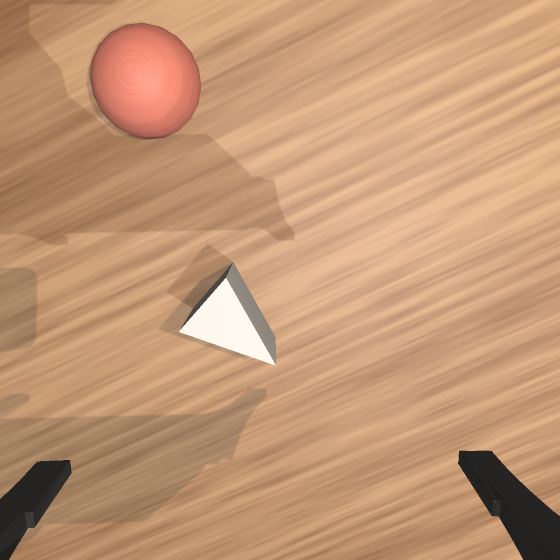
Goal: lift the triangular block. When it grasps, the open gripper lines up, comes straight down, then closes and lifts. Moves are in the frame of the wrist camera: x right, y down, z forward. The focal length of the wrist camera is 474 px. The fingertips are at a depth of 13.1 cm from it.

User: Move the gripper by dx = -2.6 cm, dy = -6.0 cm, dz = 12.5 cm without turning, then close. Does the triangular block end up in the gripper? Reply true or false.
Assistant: false

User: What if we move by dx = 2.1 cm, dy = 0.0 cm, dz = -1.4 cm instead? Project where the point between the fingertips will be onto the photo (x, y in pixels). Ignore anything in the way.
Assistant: [347, 482]

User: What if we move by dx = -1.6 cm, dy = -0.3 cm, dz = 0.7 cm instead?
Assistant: [211, 440]
